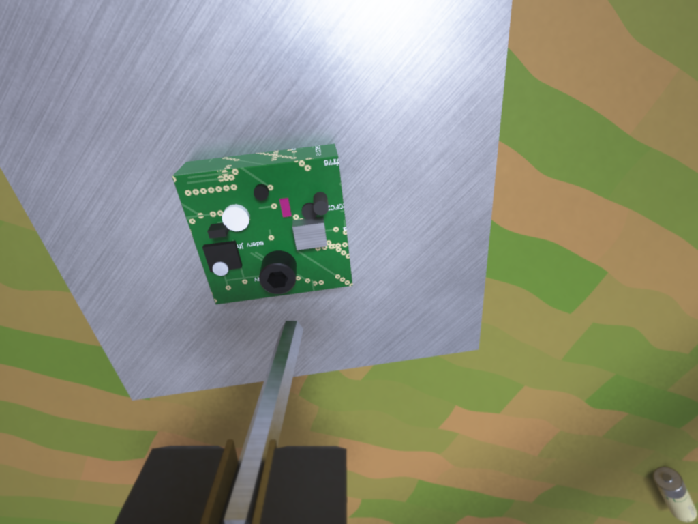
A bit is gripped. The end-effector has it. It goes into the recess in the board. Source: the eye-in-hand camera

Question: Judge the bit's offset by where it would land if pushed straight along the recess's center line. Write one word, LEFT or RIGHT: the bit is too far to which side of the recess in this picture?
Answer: RIGHT
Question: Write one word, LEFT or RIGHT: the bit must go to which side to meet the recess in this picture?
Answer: LEFT
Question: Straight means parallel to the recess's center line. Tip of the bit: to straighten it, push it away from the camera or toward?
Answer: Toward
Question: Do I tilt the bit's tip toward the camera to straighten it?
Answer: Yes.
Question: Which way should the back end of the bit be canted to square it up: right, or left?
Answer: It should be canted right.
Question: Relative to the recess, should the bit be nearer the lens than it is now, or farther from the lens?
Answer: Nearer
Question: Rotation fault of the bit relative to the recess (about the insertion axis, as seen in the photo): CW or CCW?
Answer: CW
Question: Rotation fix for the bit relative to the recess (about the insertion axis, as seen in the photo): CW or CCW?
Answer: CCW
